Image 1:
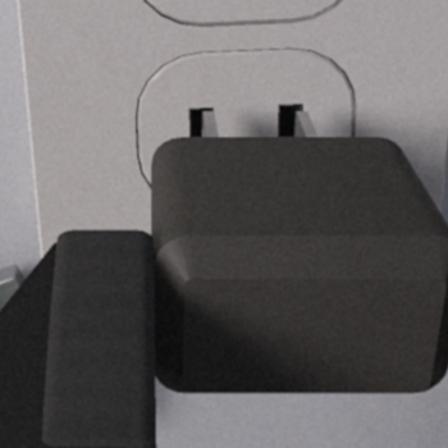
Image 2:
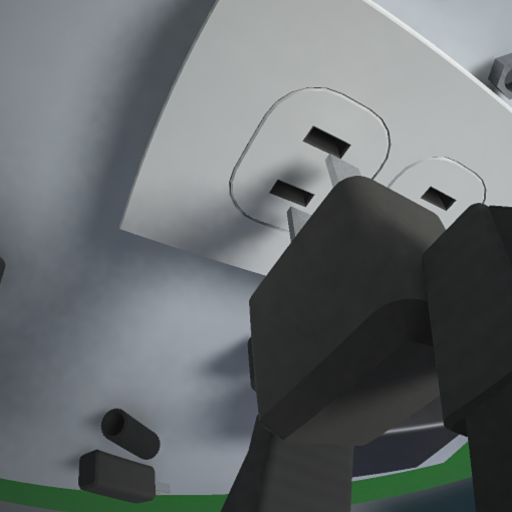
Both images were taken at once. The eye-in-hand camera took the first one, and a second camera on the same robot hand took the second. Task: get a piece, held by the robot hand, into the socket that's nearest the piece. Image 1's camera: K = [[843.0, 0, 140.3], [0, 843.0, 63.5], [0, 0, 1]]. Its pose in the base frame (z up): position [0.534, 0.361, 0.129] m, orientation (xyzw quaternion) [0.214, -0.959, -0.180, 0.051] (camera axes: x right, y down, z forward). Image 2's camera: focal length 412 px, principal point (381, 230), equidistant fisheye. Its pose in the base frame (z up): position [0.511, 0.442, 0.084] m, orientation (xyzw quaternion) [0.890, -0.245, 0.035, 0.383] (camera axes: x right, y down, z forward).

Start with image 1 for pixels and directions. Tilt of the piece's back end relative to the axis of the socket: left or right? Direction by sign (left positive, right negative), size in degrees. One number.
1
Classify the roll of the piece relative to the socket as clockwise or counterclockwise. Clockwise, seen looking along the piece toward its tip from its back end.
Clockwise
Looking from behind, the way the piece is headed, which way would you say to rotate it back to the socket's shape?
Counterclockwise.
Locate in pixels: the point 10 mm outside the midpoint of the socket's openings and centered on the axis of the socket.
(256, 165)
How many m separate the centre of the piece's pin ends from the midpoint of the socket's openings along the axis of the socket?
0.004 m
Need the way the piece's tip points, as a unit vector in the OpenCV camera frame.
[0.00, -0.38, 0.93]
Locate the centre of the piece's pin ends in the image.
(253, 131)
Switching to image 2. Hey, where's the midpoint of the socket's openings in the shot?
(308, 169)
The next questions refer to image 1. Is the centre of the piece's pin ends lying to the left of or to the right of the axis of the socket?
Right
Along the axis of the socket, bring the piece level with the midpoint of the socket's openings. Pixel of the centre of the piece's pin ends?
(249, 117)
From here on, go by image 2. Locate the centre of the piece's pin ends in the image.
(321, 189)
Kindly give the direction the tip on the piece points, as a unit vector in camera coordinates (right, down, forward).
[-0.26, -0.65, 0.72]
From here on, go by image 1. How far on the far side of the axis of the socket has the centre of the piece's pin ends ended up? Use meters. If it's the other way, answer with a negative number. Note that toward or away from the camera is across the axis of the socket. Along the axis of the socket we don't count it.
-0.002
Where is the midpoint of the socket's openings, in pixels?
(245, 132)
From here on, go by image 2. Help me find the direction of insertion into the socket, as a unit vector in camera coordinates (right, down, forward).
[-0.25, -0.66, 0.70]
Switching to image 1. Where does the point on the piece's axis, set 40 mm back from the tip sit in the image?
(306, 322)
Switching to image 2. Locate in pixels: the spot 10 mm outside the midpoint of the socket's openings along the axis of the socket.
(315, 201)
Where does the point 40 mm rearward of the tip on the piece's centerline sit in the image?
(376, 390)
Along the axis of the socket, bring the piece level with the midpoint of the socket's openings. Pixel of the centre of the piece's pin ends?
(318, 175)
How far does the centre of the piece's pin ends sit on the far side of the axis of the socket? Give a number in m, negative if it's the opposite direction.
0.002
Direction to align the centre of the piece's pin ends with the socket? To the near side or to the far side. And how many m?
Near side, 0.002 m
